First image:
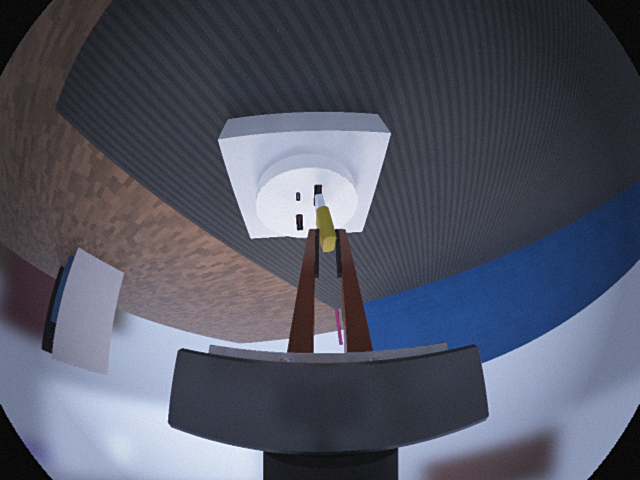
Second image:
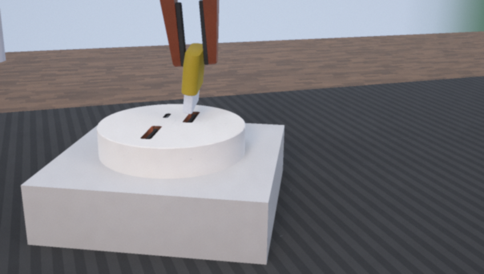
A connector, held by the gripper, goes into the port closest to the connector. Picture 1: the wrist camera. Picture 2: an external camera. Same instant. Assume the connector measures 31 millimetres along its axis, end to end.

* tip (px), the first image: (318, 203)
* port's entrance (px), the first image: (317, 195)
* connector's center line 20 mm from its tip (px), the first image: (325, 228)
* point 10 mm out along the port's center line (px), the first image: (319, 206)
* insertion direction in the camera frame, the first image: [-0.10, -0.83, 0.55]
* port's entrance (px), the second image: (191, 116)
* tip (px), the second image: (190, 106)
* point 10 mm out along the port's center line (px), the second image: (191, 98)
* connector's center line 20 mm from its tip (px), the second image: (193, 70)
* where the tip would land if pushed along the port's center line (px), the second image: (191, 117)
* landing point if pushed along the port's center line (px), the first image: (317, 196)

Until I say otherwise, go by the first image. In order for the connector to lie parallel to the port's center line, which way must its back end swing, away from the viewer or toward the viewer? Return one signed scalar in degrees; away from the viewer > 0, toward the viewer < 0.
-7.8

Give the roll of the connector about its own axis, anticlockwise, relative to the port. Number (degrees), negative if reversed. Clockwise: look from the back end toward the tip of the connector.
1.8

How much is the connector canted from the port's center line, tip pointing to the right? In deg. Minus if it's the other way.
-5.9

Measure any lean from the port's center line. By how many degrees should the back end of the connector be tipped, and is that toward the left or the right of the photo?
5.9°, toward the left.
